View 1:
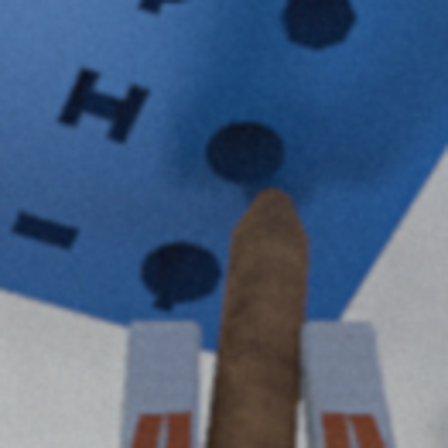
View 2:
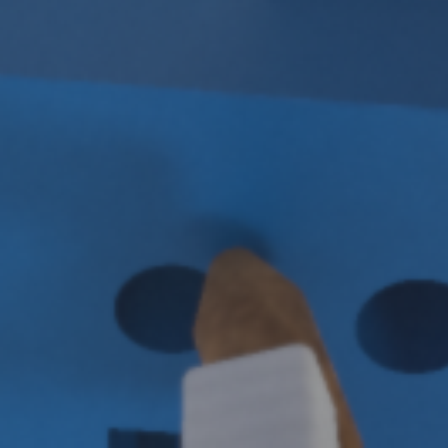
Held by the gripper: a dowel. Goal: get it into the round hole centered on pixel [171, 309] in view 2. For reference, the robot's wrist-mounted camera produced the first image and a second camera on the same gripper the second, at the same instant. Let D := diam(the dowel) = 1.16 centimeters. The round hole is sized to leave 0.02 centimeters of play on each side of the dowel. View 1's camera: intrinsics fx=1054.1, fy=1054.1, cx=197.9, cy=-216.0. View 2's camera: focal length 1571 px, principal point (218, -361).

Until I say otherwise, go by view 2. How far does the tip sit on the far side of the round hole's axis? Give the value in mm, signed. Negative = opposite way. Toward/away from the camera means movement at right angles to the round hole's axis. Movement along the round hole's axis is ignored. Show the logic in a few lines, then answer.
View 2: tip at (231, 265), round hole at (171, 309)
View 1: tip at (274, 198), round hole at (245, 153)
Let g be the gap along the axis, d the offset away from view 2's camera, and s the offset to the right in view 2
s ≈ 6.1 mm
In view 2 it looks -4.3 mm out along the axis: 0.71 g + 0.7 d - 0.02 s = -4.3
In view 1 it looks 6.7 mm out along the axis: 0.66 g - 0.28 d + 0.7 s = 6.7
Solving: g = 0.8 mm, d = -6.8 mm
Answer: -6.8
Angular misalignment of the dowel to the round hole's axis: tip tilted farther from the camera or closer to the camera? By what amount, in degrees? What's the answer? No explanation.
4° closer
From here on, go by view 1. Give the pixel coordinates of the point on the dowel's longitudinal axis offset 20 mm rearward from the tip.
(262, 329)
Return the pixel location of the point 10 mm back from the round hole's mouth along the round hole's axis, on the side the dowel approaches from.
(248, 202)
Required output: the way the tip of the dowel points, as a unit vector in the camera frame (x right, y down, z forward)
[0.14, -0.58, 0.80]
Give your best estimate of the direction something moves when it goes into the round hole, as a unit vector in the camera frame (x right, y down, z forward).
[0.00, -0.38, 0.93]
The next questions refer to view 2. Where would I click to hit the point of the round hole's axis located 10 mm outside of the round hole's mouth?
(168, 388)
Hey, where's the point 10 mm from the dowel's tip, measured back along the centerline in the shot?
(259, 345)
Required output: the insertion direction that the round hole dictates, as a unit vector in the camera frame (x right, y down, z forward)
[0.00, -0.38, 0.93]
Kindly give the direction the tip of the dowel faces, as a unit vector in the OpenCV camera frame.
[-0.26, -0.43, 0.87]
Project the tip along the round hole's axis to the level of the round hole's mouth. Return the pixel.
(231, 259)
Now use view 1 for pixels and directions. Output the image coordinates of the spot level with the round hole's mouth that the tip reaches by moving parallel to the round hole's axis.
(274, 194)
